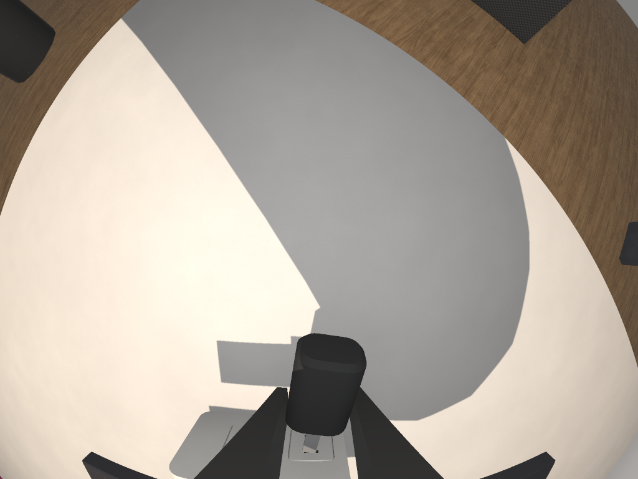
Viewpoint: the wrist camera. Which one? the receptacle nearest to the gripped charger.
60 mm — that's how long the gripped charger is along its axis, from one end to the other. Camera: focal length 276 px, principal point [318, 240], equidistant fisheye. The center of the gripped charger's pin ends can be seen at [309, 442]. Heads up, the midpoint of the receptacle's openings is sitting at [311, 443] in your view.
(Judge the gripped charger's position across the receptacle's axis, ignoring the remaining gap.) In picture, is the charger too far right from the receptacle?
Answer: No
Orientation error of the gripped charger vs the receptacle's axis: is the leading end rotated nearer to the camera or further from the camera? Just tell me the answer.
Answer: further
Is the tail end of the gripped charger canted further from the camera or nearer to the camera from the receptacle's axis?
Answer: nearer
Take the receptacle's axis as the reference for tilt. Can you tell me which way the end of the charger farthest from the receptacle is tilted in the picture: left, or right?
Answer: Right
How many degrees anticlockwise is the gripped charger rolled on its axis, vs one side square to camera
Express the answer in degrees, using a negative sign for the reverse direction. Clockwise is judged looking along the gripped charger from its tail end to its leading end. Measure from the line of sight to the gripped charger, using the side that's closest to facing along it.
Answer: 8
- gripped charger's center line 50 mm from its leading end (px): [327, 367]
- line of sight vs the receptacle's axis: 48 degrees
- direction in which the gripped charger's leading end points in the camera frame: [-0.17, 0.97, 0.18]
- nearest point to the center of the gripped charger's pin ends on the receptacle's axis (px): [311, 440]
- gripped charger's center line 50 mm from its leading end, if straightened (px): [307, 354]
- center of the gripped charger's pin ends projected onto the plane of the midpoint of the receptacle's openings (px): [309, 444]
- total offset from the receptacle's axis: 1.4 mm
